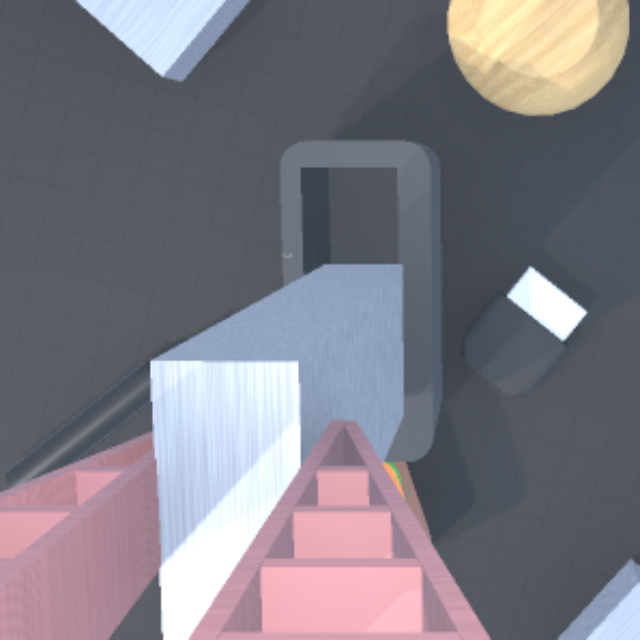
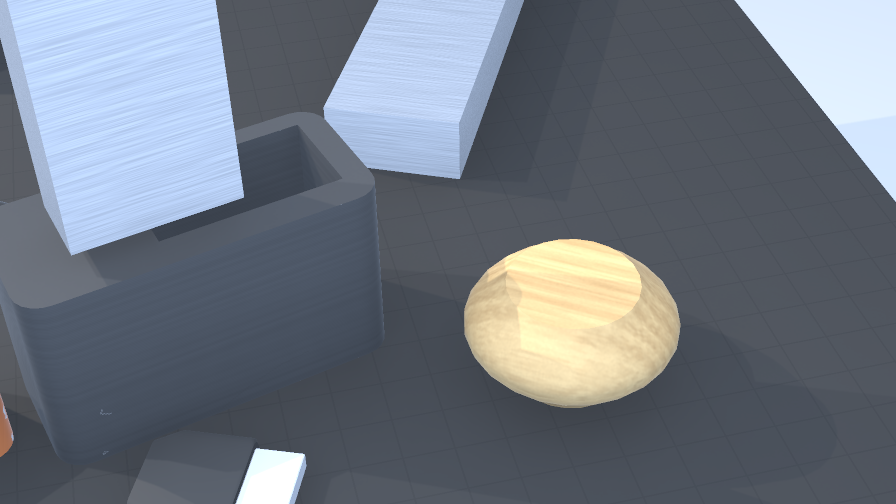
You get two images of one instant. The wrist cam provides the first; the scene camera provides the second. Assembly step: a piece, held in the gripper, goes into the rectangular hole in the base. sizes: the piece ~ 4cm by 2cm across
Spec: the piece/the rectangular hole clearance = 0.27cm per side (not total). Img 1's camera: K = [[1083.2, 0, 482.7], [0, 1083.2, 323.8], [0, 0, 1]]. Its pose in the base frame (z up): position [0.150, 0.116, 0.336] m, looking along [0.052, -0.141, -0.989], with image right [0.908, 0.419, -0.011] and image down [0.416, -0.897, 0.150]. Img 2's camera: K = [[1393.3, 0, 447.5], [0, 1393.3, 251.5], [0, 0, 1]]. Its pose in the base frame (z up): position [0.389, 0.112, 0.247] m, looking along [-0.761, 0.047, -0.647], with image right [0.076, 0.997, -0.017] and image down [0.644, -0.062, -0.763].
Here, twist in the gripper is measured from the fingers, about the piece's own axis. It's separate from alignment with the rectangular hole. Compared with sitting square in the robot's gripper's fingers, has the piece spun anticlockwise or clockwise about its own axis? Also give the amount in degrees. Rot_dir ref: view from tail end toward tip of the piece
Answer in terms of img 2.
0.0 deg
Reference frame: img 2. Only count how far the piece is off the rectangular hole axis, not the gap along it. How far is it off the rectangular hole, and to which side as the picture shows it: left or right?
20.3 mm to the left
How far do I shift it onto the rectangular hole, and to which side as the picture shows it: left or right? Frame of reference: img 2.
20.3 mm to the right
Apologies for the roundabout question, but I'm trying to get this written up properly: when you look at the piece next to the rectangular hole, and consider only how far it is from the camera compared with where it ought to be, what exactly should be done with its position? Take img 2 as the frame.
Move it farther from the camera
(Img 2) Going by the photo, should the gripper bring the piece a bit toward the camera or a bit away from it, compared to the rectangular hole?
A bit away from the camera, 9.8 mm.
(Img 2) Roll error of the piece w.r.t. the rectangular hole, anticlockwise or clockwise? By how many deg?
Clockwise, 0.2 deg
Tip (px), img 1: (365, 339)
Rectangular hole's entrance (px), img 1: (350, 254)
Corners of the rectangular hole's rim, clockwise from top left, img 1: (300, 167), (397, 167), (399, 338), (305, 338)
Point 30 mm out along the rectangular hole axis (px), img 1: (334, 264)
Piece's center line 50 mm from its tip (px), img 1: (334, 377)
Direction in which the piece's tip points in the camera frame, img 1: [0.03, -0.15, 0.99]
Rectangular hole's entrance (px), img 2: (231, 180)
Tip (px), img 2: (144, 201)
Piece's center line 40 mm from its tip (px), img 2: (113, 47)
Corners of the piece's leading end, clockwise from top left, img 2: (44, 206), (211, 153), (244, 197), (71, 255)
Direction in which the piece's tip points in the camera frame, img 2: [0.02, 0.77, 0.64]
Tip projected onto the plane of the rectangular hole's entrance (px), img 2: (147, 219)
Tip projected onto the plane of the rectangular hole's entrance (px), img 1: (367, 336)
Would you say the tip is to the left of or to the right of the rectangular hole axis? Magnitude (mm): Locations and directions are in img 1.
Right, 4.1 mm
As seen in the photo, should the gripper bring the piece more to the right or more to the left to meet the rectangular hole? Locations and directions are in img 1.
It should bring it more to the left.
